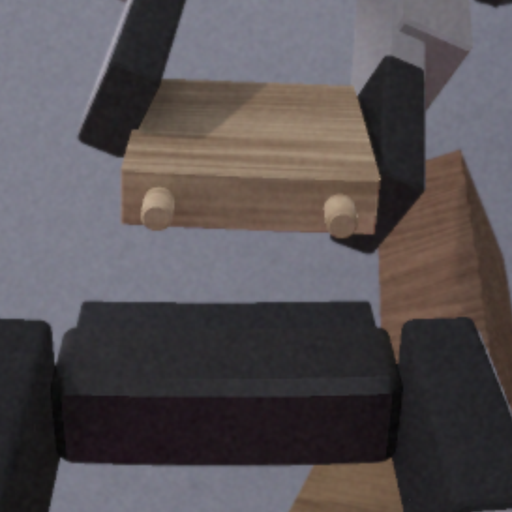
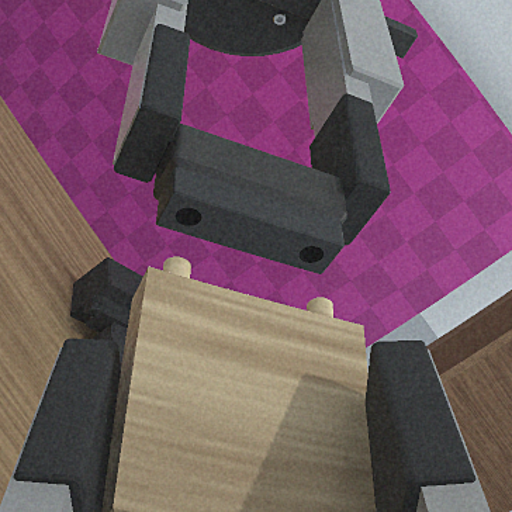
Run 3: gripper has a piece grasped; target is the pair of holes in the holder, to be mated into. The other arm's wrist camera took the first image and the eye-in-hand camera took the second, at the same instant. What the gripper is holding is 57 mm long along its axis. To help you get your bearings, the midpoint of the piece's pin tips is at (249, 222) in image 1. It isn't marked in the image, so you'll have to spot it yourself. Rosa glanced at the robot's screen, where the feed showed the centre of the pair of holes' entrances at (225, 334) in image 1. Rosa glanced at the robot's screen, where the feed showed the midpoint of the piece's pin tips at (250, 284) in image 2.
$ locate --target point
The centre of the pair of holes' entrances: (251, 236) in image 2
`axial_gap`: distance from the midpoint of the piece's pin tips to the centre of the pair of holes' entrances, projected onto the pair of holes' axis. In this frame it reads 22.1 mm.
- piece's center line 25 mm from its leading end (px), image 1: (249, 163)
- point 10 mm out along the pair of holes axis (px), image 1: (225, 301)
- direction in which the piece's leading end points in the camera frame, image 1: [-0.05, 0.29, -0.96]
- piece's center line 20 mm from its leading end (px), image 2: (247, 365)
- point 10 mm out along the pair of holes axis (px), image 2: (251, 269)
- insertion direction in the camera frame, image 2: [0.02, -0.63, 0.77]
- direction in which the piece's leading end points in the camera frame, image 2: [0.04, -0.62, 0.78]
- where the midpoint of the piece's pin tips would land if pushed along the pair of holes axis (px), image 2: (250, 208)
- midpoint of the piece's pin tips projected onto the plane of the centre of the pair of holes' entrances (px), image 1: (253, 289)

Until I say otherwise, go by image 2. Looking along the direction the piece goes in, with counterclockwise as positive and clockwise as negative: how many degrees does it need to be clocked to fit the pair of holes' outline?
-2°

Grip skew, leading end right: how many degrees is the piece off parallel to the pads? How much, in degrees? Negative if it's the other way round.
2

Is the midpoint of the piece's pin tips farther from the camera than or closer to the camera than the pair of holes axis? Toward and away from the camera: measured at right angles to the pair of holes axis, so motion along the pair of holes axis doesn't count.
closer

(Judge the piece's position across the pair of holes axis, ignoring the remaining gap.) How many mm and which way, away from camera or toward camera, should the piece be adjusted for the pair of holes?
9.2 mm away from the camera.

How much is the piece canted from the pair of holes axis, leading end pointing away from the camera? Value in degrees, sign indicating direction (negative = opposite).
1

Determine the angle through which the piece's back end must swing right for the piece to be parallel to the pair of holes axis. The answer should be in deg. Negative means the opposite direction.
1

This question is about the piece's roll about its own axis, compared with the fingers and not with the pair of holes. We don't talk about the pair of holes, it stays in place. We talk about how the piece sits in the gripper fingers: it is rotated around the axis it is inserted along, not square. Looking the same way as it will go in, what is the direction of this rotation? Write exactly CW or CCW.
CW

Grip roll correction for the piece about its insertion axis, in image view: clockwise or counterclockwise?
counterclockwise

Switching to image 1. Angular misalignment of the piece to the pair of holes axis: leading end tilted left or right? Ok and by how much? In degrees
2° left

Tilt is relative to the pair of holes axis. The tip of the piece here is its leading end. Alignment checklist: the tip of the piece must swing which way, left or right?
right
